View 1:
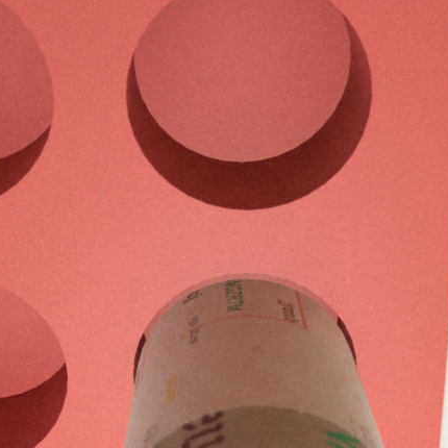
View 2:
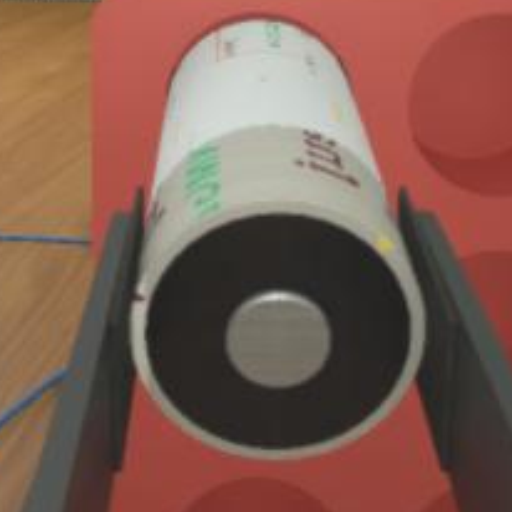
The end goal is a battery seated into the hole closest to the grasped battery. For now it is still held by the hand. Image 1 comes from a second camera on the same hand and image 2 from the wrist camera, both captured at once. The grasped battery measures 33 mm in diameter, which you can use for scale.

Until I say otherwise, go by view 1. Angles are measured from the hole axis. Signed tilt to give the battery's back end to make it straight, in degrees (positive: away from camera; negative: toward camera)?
+8°
